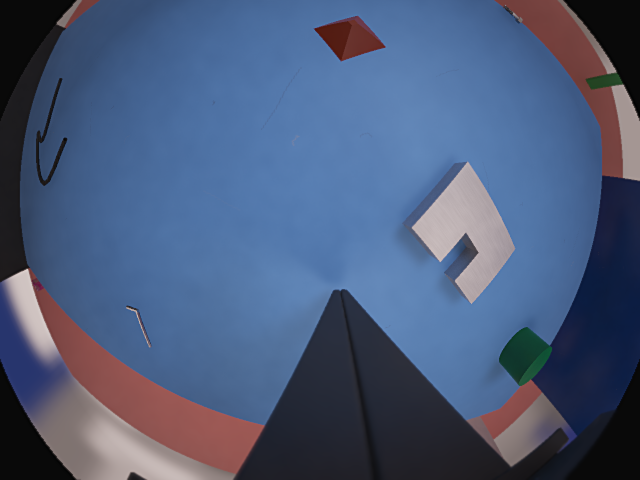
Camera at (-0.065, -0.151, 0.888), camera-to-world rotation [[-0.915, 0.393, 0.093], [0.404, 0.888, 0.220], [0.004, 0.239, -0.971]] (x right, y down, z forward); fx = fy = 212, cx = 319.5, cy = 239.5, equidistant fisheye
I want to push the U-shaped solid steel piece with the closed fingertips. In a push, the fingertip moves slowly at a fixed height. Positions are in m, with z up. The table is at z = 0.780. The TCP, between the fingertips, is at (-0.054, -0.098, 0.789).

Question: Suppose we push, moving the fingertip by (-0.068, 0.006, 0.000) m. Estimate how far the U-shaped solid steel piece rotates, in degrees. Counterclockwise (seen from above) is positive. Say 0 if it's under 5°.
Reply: 0

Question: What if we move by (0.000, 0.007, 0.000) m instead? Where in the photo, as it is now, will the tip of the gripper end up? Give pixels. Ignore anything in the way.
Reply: (344, 302)

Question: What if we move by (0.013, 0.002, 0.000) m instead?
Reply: (318, 303)
